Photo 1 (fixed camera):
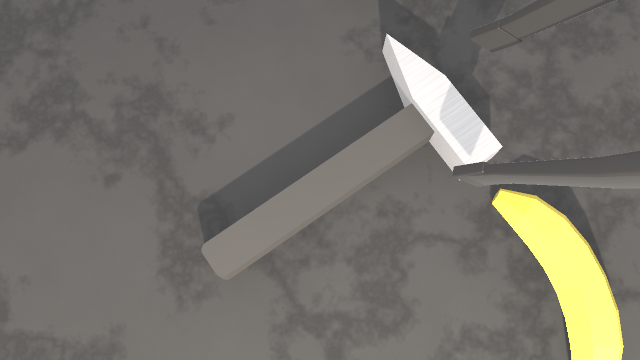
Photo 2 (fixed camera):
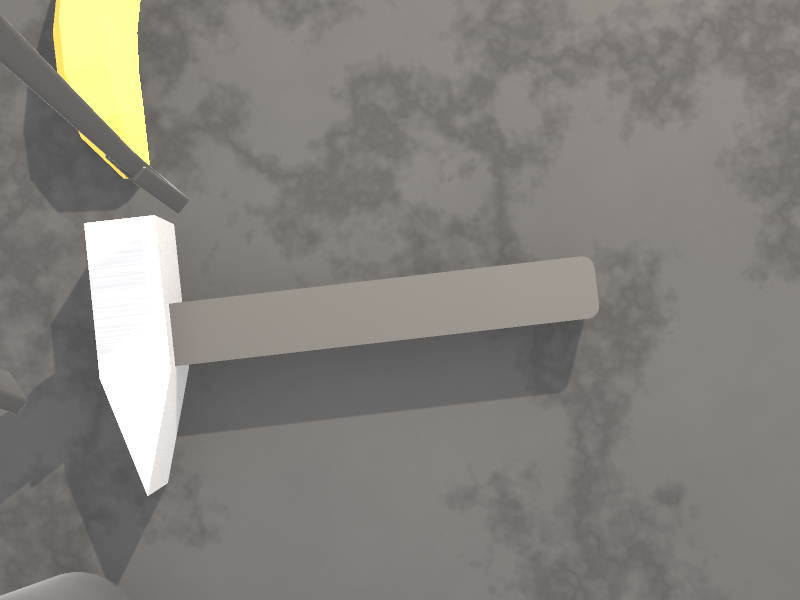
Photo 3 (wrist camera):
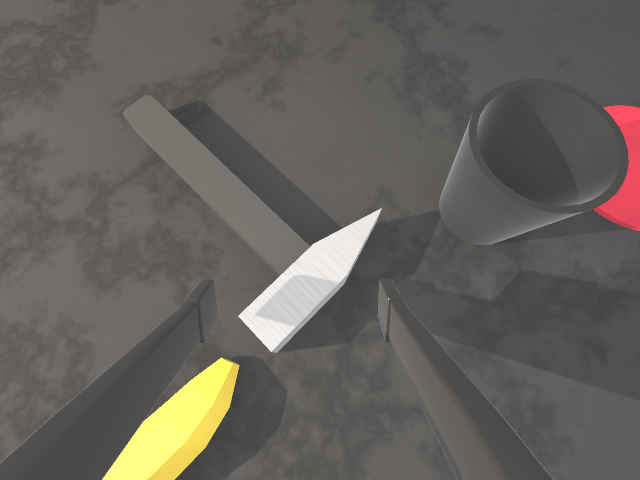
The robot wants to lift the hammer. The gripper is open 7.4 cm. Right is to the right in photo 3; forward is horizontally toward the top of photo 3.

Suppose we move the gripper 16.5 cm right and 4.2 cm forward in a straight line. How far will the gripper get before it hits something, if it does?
About 13.1 cm
